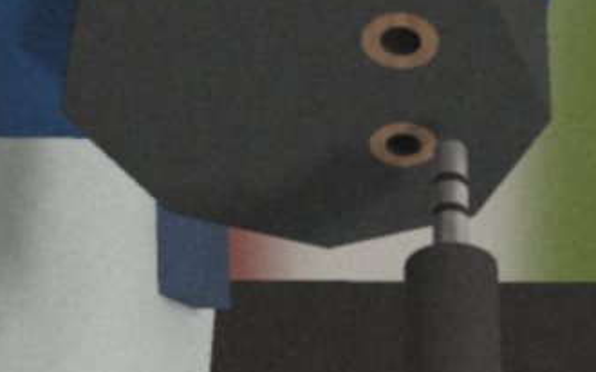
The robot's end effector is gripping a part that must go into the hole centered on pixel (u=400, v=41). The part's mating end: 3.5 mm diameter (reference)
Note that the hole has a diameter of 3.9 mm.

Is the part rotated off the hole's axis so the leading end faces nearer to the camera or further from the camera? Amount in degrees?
0°
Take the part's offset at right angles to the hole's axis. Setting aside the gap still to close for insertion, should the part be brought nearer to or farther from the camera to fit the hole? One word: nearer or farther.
nearer
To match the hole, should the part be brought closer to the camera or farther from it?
Closer
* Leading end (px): [449, 146]
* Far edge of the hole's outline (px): [400, 56]
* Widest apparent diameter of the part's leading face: 24 px
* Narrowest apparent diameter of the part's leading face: 15 px
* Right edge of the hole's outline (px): [421, 41]
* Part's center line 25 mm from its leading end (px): [452, 370]
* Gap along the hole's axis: 4 mm
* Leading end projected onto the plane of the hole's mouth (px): [448, 114]
